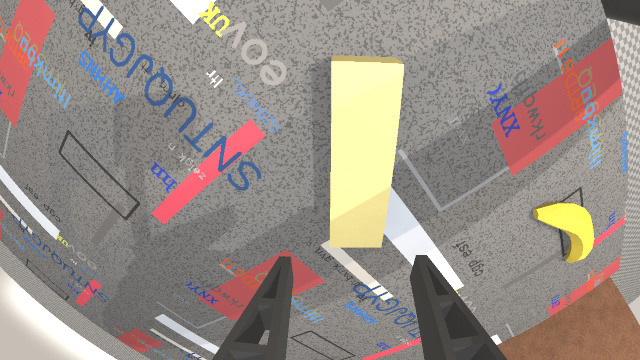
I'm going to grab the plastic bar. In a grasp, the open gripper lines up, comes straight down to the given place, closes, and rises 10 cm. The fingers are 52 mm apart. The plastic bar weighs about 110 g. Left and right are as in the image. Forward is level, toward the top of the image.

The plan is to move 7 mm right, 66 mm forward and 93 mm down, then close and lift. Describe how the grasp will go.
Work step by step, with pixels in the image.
Open fingertips: (316, 65) and (403, 66)
Their height above the table: 5 mm
Way in: clear.
The fingers overlap it by 18 mm from their tips.
Width at the pads: 38 mm
Once gripped, the pads press on it head-on.
Weight: about 110 g
Center of mass: (360, 161), 63 mm horizontally from the middle of where it's gripped
The pads can hold that.
Answer: It's held firmly, and lifts cleanly.
